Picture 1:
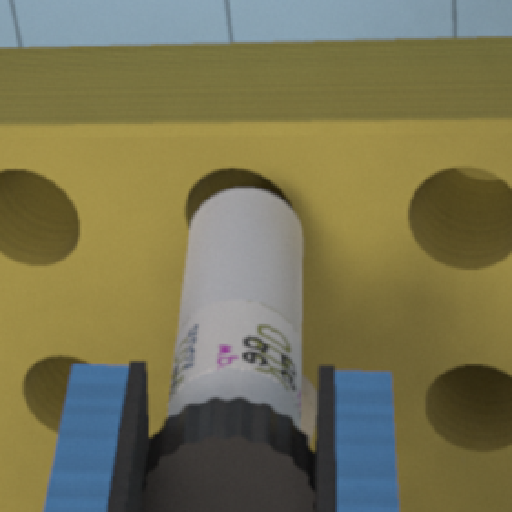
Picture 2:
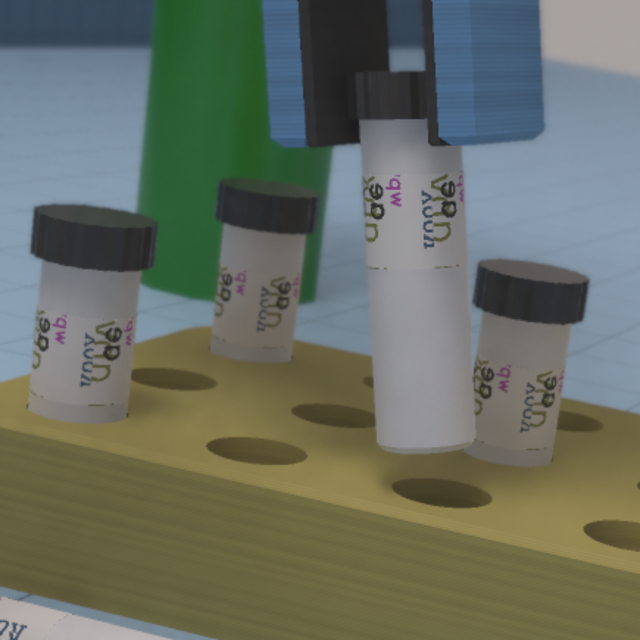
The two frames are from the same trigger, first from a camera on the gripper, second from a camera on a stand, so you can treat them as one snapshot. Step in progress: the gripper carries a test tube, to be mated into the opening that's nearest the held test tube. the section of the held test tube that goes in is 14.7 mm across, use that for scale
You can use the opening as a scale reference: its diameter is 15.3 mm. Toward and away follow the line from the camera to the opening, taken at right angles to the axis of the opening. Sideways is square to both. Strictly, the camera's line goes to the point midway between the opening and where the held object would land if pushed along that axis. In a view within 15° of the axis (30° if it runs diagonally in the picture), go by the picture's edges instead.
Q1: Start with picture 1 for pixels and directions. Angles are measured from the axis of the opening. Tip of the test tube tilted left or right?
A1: Left

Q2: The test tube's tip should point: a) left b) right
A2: b

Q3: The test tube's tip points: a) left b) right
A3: a

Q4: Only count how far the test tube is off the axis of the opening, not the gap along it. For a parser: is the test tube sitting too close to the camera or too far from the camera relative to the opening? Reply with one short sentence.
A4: It is too close to the camera.

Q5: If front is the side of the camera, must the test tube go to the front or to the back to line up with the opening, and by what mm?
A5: To the back, 3 mm.

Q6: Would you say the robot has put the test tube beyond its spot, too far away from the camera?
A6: No

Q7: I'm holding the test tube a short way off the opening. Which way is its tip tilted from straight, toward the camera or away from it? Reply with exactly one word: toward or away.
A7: away

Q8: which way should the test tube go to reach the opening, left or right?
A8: left

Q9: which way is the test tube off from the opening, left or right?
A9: right
